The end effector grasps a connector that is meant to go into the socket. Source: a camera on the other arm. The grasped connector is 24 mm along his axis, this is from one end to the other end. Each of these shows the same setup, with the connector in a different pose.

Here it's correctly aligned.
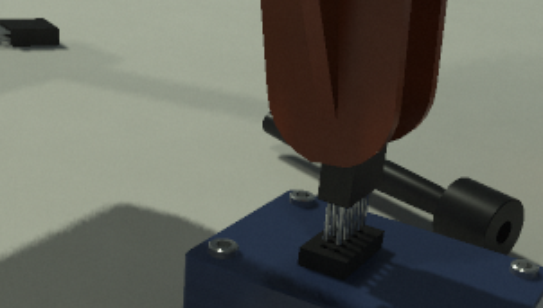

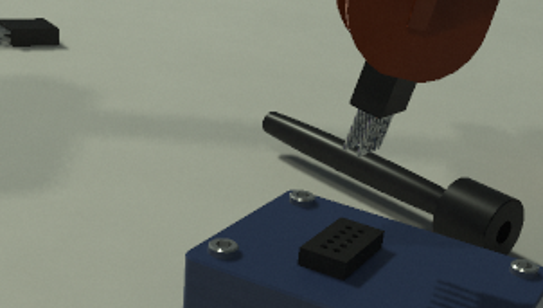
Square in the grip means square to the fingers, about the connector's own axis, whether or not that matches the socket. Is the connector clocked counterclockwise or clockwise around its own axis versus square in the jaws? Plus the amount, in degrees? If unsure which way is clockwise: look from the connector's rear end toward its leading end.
clockwise, 28.8°
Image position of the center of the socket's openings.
(343, 238)

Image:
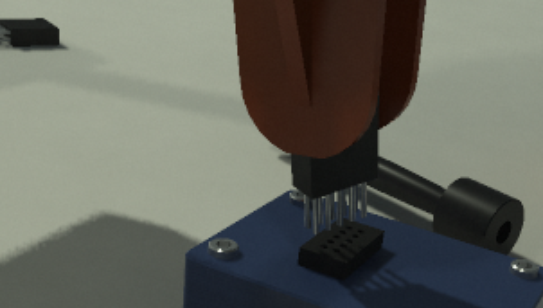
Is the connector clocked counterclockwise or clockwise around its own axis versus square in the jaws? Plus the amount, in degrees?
clockwise, 29.4°
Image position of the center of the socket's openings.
(343, 238)
